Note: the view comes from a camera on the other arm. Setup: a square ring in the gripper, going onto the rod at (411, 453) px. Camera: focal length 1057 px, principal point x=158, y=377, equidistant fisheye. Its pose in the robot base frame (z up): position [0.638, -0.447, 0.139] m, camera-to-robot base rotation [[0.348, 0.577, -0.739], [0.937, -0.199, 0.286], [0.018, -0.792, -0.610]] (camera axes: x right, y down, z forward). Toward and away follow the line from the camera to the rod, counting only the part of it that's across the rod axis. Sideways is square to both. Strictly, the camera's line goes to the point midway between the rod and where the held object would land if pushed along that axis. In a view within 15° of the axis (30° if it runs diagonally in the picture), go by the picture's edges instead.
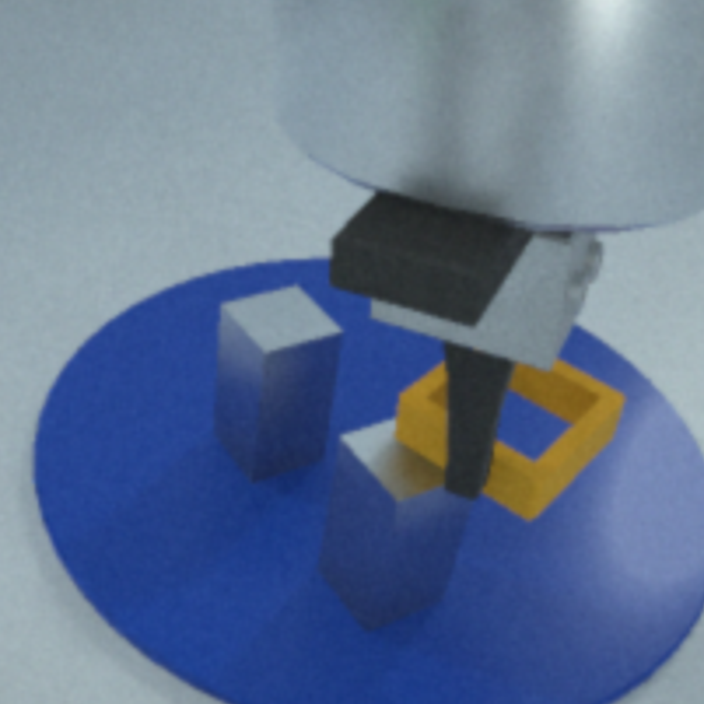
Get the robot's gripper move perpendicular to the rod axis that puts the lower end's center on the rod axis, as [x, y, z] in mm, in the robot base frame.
[-3.1, -16.0, 0.0]
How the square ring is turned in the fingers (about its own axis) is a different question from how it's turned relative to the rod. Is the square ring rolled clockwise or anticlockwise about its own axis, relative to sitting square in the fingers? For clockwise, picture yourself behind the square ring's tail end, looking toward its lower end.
Clockwise
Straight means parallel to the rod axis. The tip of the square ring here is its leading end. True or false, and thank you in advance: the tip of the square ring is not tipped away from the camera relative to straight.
False
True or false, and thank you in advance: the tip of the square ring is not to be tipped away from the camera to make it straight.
True
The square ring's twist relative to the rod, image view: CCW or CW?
CCW
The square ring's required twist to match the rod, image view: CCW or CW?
CW
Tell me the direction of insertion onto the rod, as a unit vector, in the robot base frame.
[0.00, 0.00, -1.00]
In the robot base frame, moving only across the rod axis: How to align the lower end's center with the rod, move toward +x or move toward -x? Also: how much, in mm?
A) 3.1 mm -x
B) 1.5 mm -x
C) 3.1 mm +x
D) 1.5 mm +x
A
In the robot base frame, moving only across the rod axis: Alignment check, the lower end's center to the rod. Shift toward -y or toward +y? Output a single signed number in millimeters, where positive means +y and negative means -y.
-16.0
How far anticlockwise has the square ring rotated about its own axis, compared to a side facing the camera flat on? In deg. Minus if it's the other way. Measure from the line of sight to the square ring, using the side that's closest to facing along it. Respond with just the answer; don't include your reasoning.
-25
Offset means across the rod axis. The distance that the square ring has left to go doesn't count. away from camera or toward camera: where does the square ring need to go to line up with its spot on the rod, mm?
toward camera, 8.5 mm
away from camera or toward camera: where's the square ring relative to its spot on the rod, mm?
away from camera, 8.5 mm
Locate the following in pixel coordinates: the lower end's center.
x=506, y=436
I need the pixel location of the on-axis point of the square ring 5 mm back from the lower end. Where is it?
x=512, y=412
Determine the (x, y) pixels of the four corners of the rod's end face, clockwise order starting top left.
x=339, y=436, x=422, y=409, x=482, y=470, x=398, y=501
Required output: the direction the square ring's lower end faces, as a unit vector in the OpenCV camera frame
[0.05, 0.77, 0.63]
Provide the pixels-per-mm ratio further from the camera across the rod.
4.2
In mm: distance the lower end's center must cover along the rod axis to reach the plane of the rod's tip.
1.2 mm
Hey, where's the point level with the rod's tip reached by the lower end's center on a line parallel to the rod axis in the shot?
x=505, y=442
